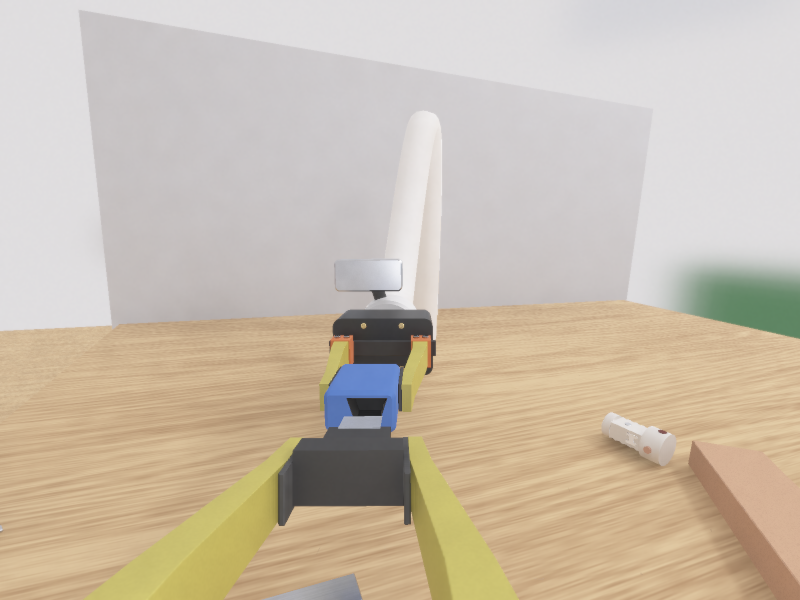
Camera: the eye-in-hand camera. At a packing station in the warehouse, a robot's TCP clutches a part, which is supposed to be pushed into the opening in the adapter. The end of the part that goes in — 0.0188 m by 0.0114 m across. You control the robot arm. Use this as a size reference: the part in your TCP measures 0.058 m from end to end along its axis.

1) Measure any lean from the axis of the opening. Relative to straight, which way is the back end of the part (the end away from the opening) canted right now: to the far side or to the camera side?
Camera side
